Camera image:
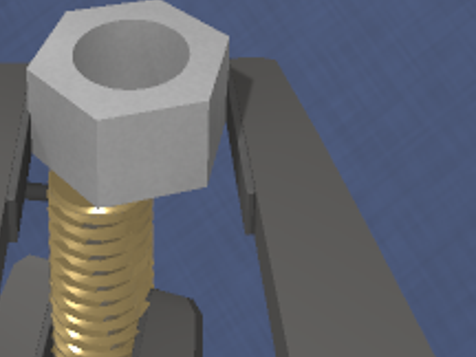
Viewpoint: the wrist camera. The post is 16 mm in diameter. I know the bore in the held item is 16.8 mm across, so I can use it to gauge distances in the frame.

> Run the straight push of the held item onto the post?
Not yet. Swing the held item's tail end 3° farther from the camera, pivoting on its leading end. Move the held item 4.6 mm left. Then push it straight on.
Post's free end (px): [100, 172]
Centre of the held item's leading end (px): [131, 134]
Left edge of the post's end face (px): [50, 174]
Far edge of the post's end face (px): [101, 139]
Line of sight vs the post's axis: 52°
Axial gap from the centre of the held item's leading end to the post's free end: 5.8 mm
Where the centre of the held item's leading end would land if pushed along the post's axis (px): [131, 169]
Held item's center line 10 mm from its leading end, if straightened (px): [131, 72]
